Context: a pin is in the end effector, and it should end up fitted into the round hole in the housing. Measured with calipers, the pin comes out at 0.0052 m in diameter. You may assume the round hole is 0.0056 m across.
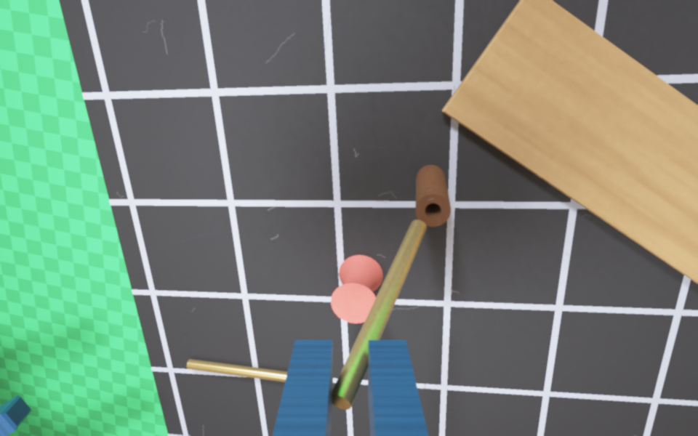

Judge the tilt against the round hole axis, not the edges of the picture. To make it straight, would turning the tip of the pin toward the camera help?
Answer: No
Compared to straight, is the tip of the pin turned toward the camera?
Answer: Yes
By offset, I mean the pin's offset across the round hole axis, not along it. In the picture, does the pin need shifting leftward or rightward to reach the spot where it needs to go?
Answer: It needs shifting rightward.
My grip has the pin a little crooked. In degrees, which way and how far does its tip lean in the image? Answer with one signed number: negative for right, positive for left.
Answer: -16°
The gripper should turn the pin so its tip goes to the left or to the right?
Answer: So the tip goes to the left.
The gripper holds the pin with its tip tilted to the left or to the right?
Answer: The tip is tilted to the right.
